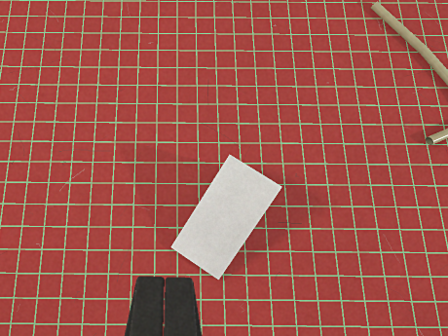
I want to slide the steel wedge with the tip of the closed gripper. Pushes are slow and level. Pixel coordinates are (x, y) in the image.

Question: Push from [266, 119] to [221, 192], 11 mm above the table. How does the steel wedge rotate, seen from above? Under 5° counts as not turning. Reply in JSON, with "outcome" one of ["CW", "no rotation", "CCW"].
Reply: {"outcome": "CCW"}
